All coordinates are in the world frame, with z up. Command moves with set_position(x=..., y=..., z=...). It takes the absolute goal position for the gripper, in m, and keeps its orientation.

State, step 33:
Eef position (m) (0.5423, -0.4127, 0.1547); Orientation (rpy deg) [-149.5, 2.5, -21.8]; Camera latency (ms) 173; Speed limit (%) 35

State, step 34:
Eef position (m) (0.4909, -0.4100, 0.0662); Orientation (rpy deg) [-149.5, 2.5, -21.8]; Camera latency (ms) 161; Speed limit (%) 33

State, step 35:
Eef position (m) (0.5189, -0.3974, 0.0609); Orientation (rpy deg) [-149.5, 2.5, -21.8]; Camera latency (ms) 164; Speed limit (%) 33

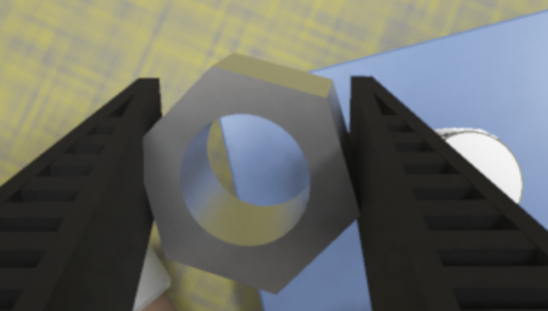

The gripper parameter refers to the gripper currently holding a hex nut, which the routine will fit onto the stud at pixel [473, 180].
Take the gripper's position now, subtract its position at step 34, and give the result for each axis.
(0.0280, 0.0126, -0.0053)

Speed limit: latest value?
33%

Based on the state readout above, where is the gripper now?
(0.5189, -0.3974, 0.0609)
